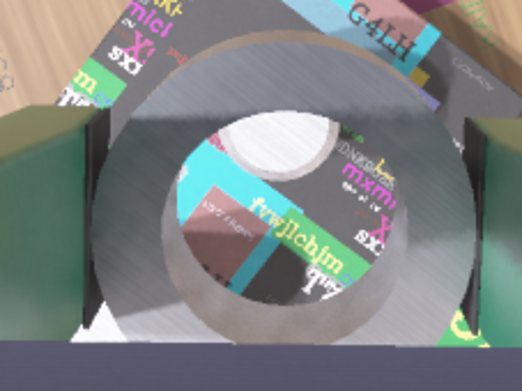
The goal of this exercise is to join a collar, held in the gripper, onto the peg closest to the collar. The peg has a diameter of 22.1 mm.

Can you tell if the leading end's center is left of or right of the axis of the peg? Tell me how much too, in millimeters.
1.9 mm right

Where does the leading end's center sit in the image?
(286, 199)

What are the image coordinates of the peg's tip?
(278, 122)

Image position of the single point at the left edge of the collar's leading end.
(114, 202)

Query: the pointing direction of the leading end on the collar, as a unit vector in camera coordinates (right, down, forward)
[-0.09, -0.14, 0.99]

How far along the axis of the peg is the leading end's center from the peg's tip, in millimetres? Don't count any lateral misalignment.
Can't tell exactly when looking along the axis: about 72 to 99 mm. A side view would settle it.

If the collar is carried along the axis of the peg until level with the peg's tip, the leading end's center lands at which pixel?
(289, 120)

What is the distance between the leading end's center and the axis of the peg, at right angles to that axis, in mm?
1.9
